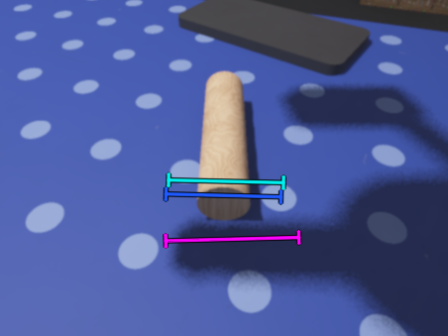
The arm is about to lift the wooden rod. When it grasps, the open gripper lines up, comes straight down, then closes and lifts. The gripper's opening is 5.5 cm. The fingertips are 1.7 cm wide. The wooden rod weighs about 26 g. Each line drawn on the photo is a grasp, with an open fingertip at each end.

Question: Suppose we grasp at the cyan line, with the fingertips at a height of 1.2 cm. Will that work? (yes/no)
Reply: yes
